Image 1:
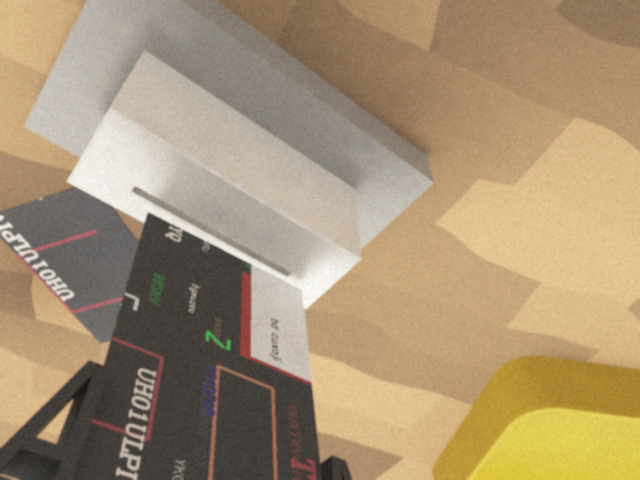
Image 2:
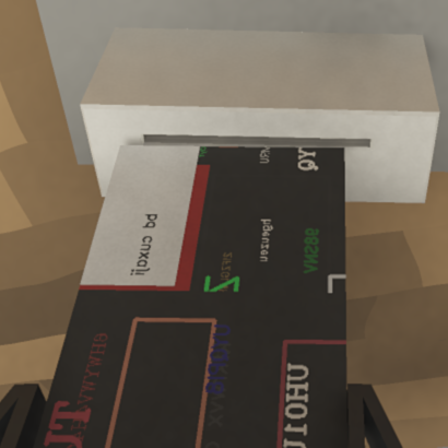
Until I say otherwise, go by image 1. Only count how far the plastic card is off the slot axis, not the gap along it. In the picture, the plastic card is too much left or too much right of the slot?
Too much right

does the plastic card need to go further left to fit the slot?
yes

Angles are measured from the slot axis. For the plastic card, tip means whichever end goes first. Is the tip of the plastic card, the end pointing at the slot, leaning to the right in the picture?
No

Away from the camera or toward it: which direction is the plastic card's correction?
Toward the camera.

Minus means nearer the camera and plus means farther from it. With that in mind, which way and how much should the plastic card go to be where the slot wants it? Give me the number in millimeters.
-3 mm

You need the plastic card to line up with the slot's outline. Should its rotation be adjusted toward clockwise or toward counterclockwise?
It should be adjusted toward clockwise.

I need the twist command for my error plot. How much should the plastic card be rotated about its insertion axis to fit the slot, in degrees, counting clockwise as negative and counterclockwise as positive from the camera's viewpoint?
-2°

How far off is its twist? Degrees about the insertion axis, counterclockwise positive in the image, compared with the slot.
+2

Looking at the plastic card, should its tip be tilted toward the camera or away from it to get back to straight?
toward

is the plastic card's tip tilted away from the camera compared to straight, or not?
yes
